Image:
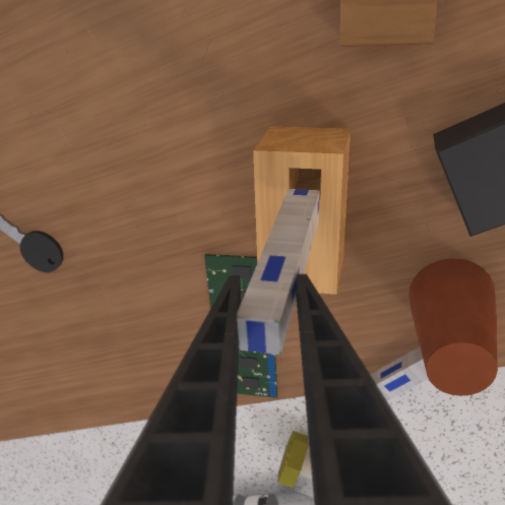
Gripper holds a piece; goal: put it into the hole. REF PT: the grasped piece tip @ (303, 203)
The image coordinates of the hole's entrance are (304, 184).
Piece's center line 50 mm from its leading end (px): (277, 281)
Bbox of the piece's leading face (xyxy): [288, 188, 319, 218]
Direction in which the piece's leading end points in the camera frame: [0.21, -0.58, 0.79]
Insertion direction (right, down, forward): [0.21, -0.52, 0.83]
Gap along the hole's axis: 11.2 mm
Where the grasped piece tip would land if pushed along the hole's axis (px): (308, 192)
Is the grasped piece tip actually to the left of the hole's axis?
No
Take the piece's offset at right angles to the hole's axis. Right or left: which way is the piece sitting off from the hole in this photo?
right
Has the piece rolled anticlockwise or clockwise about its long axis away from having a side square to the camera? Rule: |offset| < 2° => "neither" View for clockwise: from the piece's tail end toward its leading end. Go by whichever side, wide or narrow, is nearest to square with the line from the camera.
Anticlockwise
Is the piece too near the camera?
No
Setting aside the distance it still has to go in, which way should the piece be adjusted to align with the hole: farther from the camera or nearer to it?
Nearer
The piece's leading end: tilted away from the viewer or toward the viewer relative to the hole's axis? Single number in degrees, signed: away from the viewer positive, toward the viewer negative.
-4
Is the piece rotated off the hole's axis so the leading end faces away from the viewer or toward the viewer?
Toward
